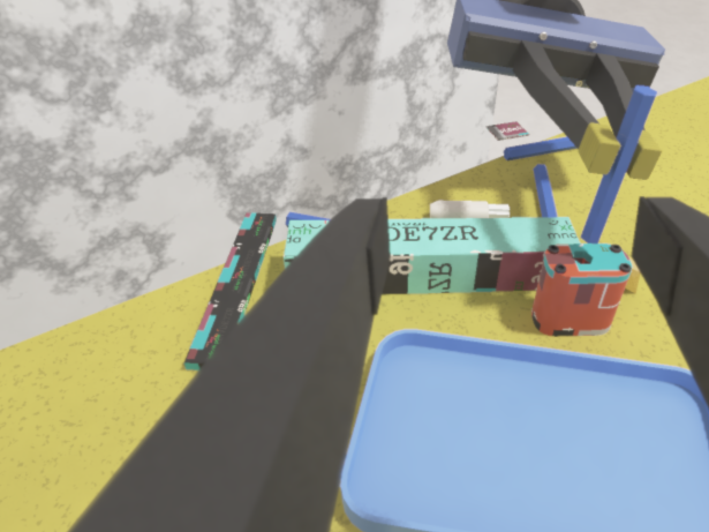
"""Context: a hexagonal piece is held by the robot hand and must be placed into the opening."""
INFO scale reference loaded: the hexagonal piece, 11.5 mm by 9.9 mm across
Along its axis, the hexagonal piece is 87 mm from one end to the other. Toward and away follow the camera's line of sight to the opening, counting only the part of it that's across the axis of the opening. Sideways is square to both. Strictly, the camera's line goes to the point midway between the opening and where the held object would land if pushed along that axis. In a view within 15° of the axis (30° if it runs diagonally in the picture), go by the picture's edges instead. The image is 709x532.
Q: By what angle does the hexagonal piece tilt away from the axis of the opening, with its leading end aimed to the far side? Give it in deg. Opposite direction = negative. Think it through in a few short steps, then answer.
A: If it were straight, the hexagonal piece would be seen about 53° from end-on
It's seen about 57° from end-on
Its back end leans 57 - 53 = 4° to the far side, so its leading end points to the near side
Answer: -4
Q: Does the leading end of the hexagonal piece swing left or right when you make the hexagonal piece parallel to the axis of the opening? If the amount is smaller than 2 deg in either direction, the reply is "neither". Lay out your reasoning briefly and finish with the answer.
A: Leading end at [589, 238]
50 mm back along its center line: [619, 159]
If it were straight, that would be at [612, 160]
The difference has a component of 6.5 px right
At about 2.1 px/mm, that's 6.5 / 2.1 = 3.1 mm
Its back end leans asin(3.1 / 50) = 4° that way, so its leading end points left
Answer: Right
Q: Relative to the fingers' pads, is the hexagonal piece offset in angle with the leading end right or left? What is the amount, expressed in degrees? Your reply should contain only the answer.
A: 3 deg right
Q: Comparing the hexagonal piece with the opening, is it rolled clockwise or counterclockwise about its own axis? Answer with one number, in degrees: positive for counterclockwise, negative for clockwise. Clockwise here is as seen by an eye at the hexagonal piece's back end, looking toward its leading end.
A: 0
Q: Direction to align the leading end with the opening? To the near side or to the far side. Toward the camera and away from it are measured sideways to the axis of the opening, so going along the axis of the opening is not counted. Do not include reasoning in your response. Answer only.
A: Near side
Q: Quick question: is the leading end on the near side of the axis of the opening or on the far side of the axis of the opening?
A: Far side
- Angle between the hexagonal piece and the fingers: 88 deg
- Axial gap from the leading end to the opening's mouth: 10.2 mm
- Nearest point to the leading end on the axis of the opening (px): [586, 243]
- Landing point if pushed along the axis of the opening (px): [585, 252]
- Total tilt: 5 deg
